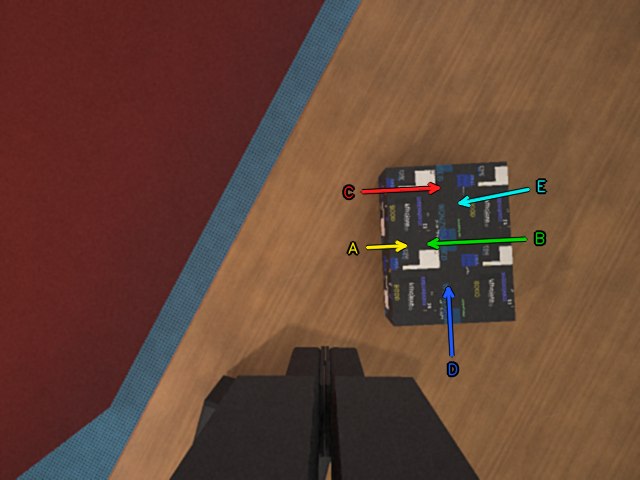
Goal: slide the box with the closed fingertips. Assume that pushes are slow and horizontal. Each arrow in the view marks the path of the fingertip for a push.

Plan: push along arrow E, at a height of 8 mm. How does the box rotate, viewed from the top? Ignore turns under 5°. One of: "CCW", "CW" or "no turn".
CCW
